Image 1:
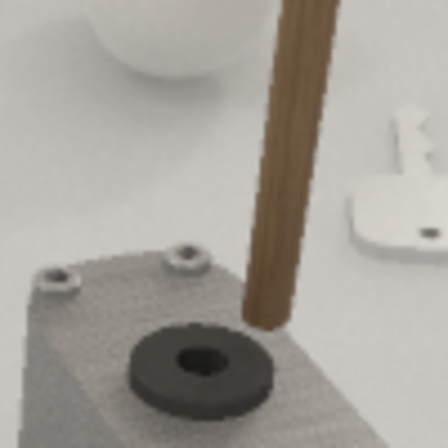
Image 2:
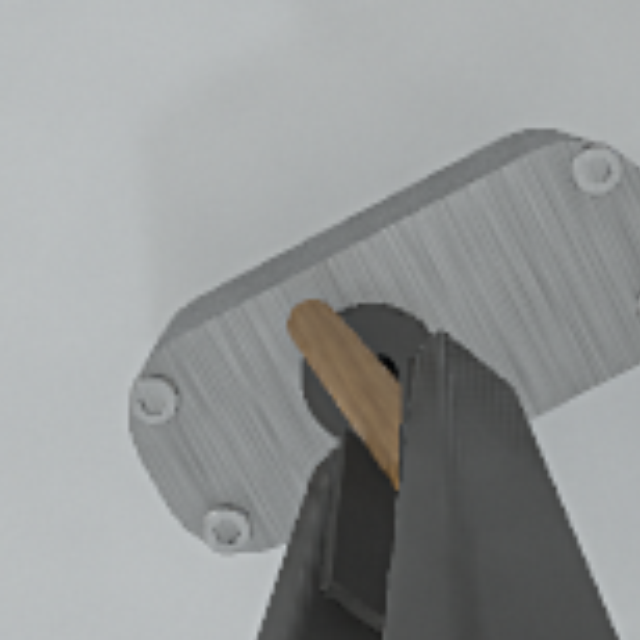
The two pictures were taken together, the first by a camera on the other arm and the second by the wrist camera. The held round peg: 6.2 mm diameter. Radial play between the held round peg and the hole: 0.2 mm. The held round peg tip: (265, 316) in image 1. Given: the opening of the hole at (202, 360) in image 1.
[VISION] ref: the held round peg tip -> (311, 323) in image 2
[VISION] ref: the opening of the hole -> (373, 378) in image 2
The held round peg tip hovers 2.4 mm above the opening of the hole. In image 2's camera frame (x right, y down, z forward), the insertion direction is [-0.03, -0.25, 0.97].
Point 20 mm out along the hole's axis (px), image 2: (378, 412)
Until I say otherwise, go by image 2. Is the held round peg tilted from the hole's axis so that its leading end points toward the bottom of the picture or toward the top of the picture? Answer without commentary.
Up
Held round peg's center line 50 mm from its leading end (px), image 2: (393, 426)
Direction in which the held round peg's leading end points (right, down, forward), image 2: [-0.19, -0.28, 0.94]
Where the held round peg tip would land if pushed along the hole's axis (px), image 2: (312, 320)
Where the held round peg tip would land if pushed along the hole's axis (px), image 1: (262, 333)
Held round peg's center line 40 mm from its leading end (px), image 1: (305, 32)
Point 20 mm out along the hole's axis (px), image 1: (223, 215)
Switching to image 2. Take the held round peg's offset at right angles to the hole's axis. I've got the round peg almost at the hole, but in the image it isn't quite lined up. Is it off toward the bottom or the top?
top
